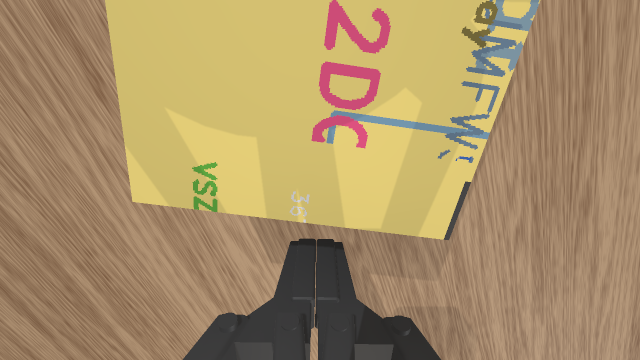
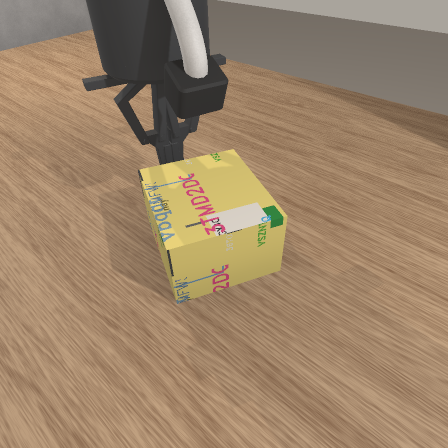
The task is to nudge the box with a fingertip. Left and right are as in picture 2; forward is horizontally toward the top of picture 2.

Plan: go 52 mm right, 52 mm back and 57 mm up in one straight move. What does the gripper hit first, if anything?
The box
